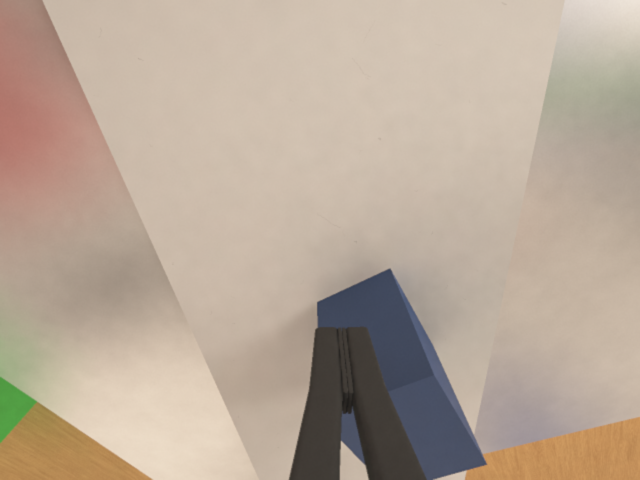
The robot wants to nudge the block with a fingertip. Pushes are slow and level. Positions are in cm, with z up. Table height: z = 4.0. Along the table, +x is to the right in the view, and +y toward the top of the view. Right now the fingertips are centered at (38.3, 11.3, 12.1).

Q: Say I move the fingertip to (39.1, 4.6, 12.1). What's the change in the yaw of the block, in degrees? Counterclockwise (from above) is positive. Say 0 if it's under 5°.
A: 22
